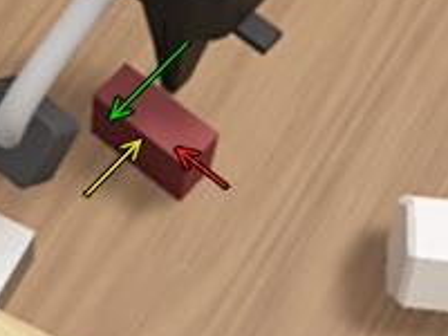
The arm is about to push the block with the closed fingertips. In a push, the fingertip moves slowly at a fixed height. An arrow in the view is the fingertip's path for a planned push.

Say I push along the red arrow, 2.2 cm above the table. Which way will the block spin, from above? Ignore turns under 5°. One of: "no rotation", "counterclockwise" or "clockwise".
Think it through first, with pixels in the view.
The push goes from (225, 186) to (178, 149).
In the view, it goes mostly left.
The center of mass is at (152, 132).
The push's line passes through the center of mass.
Pushing left, through the center of mass, slides it with almost no turn.
Answer: no rotation
